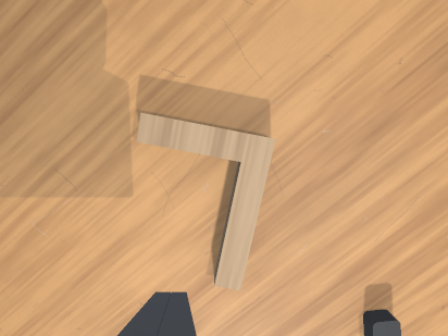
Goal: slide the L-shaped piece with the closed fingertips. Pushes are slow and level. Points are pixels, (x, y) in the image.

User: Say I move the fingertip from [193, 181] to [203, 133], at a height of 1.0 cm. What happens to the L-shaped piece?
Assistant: It slides, and turns clockwise by about 10° (seen from above).
